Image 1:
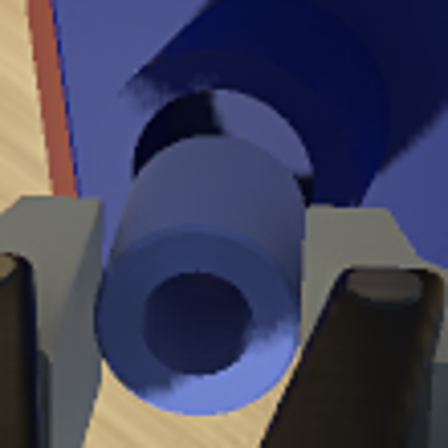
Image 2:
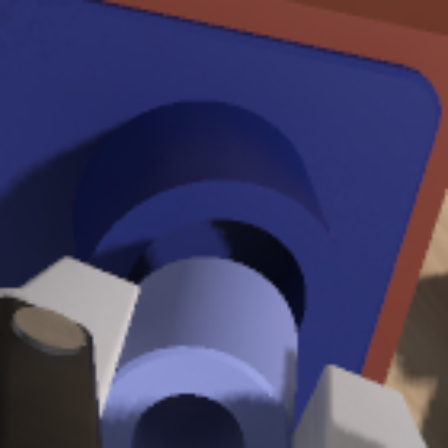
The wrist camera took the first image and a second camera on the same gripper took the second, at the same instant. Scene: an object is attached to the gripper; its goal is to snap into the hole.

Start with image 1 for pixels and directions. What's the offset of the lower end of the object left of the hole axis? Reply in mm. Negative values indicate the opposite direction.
-1.7
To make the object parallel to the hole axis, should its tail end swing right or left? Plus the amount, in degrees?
11.3° left
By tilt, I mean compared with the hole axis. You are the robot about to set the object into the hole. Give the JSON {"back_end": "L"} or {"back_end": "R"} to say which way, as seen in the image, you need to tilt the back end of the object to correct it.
{"back_end": "L"}
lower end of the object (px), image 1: (215, 221)
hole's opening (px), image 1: (221, 179)
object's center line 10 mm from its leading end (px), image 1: (205, 278)
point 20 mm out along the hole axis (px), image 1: (149, 279)
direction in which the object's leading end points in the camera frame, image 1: [0.01, -0.21, 0.98]
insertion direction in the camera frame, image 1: [0.20, -0.19, 0.96]
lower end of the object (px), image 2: (206, 342)
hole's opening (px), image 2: (214, 304)
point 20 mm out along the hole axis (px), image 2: (242, 434)
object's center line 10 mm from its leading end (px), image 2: (196, 399)
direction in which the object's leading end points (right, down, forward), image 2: [0.01, -0.21, 0.98]
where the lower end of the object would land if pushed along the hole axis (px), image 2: (197, 295)
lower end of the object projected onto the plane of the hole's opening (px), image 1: (240, 184)
